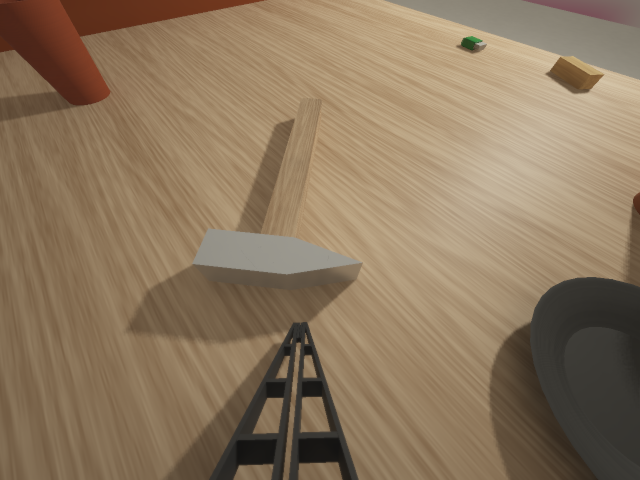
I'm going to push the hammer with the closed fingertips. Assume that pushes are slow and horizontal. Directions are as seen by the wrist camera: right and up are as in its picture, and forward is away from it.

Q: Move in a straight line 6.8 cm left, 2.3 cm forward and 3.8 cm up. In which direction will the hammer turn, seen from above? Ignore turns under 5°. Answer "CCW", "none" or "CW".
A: CW
